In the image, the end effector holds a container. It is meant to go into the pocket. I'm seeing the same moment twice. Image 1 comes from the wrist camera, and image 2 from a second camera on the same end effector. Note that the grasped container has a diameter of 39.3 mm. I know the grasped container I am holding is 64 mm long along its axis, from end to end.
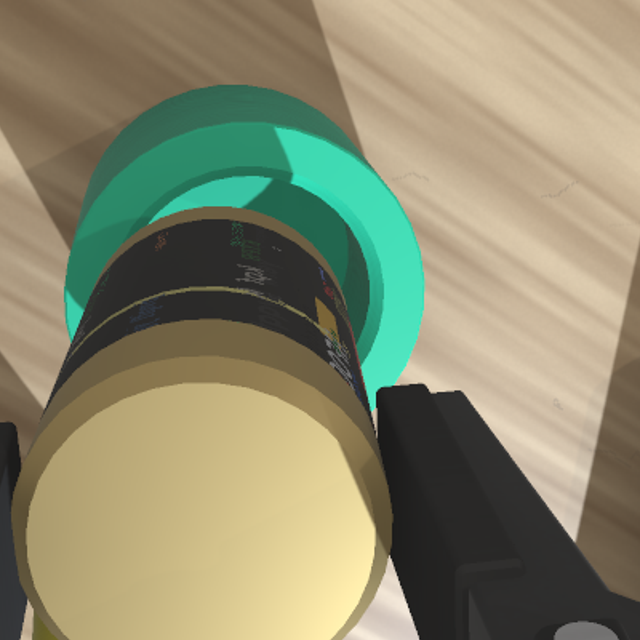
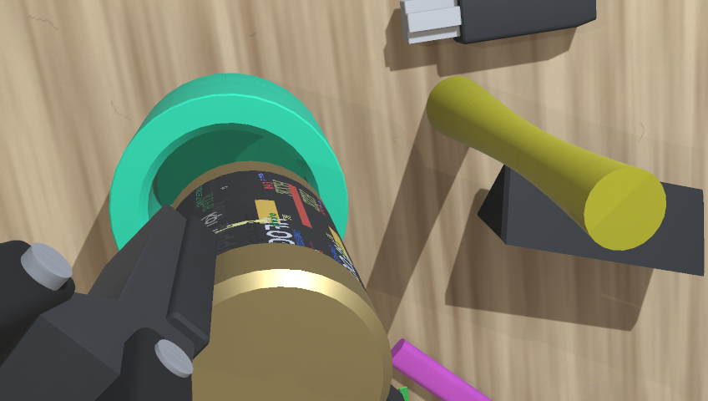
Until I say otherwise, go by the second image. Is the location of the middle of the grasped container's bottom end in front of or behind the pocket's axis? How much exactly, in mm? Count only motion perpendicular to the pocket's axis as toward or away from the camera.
Behind, 3 mm
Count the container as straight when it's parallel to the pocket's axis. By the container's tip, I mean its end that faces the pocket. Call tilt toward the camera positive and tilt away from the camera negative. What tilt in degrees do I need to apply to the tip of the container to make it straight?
-3°
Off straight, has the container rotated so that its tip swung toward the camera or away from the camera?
Toward the camera
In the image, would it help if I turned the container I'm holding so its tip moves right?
Yes
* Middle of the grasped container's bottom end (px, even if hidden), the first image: [218, 327]
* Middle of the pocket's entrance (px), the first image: [248, 301]
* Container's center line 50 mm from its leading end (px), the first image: [207, 481]
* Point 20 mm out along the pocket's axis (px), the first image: [258, 344]
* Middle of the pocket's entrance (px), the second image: [231, 212]
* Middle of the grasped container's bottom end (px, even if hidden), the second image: [248, 239]
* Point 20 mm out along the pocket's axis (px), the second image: [230, 238]
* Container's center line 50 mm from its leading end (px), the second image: [267, 345]
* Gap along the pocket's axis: 11 mm
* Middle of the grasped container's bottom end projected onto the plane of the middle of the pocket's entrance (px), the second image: [247, 225]
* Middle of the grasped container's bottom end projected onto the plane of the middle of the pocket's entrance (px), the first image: [215, 305]
